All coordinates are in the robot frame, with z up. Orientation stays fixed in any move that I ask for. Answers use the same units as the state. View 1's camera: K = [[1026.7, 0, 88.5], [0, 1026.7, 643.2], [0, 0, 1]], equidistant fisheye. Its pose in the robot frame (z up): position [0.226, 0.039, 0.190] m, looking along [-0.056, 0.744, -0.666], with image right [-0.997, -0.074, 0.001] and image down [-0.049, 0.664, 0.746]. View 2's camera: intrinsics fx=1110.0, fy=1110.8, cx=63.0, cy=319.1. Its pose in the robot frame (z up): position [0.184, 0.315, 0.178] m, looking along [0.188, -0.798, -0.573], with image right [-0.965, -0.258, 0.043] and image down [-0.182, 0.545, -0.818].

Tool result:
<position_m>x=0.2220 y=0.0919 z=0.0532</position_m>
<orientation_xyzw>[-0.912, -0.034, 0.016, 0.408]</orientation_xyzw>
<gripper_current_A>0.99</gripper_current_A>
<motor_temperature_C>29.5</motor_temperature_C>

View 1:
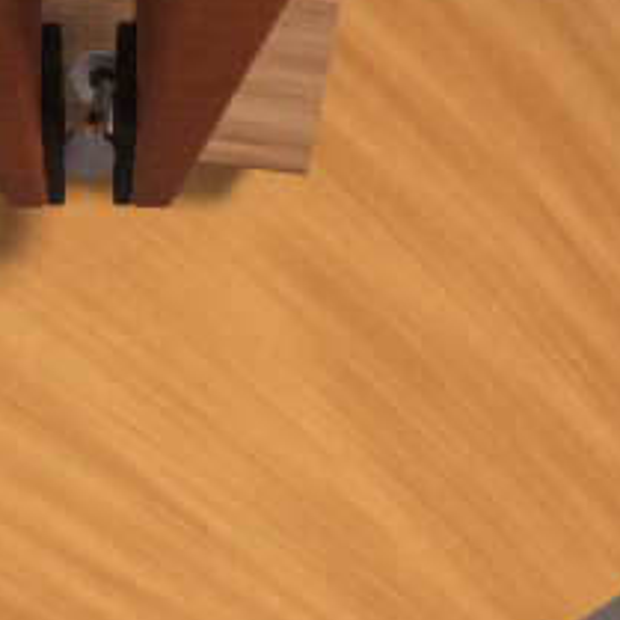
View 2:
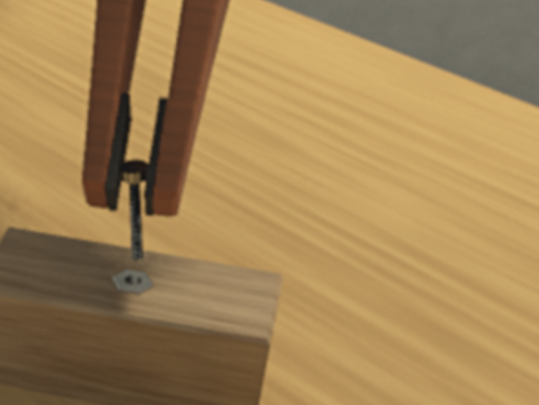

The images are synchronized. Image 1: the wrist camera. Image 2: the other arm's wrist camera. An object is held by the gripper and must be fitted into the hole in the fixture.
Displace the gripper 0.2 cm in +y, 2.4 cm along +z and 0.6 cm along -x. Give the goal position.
x=0.2160 y=0.0939 z=0.0772

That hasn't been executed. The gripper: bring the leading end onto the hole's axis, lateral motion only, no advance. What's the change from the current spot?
x=0.0005 y=0.0002 z=0.0000
